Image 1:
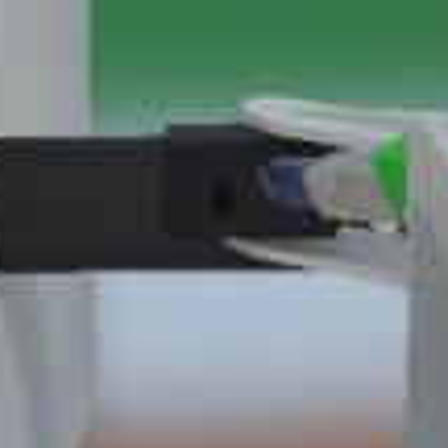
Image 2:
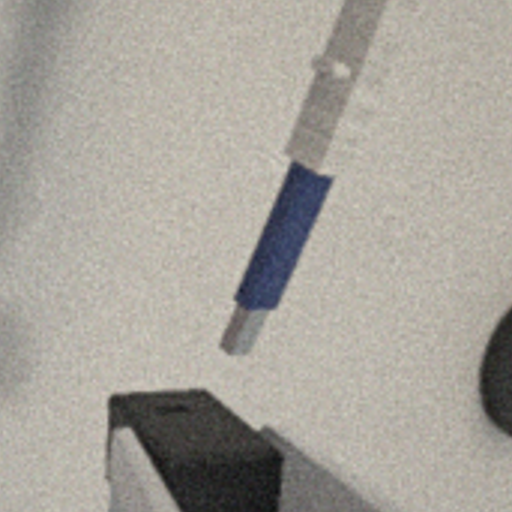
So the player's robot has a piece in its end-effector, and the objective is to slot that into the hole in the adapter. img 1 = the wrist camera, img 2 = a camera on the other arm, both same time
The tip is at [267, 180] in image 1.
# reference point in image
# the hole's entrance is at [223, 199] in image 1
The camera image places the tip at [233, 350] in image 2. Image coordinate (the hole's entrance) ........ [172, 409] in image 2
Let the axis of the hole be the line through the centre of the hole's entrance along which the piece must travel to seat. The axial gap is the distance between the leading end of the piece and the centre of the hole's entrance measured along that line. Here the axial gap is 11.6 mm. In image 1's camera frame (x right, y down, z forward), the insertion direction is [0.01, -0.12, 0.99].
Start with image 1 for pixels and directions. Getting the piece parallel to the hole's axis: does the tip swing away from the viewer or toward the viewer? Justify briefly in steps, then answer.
Tip at [267, 180]
50 mm back along its center line: [379, 185]
If it were straight, that would be at [274, 281]
The difference has a component of 85.7 px toward the viewer
At about 7.08 px/mm, that's 85.7 / 7.08 = 12.1 mm
Its back end leans asin(12.1 / 50) = 14° that way, so its tip points away from the viewer
Answer: toward

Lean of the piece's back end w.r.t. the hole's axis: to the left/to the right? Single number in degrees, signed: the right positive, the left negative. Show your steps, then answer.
Tip at [267, 180]
50 mm back along its center line: [379, 185]
If it were straight, that would be at [274, 281]
The difference has a component of 105.0 px to the right
At about 7.47 px/mm, that's 105.0 / 7.47 = 14.1 mm
Its back end leans asin(14.1 / 50) = 16° that way, so its tip points to the left
Answer: 16

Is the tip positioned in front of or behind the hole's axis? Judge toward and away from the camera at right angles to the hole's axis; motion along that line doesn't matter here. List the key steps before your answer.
Image 1: tip at [267, 180], hole at [223, 199]
Image 2: tip at [233, 350], hole at [172, 409]
Let g be the gap along the axis, d the offset away from image 1's camera, and s the offset to the right in image 1
s ≈ 7.8 mm
In image 1 it looks -3.6 mm out along the axis: 0.28 g + 0.96 d - 0.06 s = -3.6
In image 2 it looks 9.4 mm out along the axis: 0.95 g - 0.1 d - 0.29 s = 9.4
Solving: g = 11.6 mm, d = -6.6 mm
Answer: in front

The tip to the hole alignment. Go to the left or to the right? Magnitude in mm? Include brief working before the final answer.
Tip at [267, 180], hole at [223, 199]
Gap along the axis ≈ 11.6 mm
Pushed straight in, it lands at [266, 163]
Its miss has a component of 43.3 px to the right
Scale that way ≈ 5.52 px/mm
Offset = 43.3 / 5.52 = 7.8 mm
Answer: left, 7.8 mm
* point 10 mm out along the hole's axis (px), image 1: [222, 215]
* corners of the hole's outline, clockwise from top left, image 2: [153, 407], [185, 405], [192, 411], [159, 413]
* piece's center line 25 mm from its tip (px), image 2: [299, 203]
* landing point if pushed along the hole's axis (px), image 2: [228, 422]
